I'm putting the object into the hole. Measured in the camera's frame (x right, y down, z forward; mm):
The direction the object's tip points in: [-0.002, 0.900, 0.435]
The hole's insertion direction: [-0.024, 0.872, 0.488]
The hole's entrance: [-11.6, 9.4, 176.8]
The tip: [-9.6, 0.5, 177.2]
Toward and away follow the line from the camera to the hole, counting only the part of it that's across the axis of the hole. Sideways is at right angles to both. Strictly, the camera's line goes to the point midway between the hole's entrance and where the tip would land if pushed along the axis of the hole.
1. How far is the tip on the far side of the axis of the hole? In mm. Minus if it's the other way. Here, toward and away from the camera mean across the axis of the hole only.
5
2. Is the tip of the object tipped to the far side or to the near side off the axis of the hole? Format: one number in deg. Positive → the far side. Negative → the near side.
-4
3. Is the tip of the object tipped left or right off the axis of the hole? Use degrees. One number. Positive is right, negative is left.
1
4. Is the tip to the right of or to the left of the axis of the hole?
Right
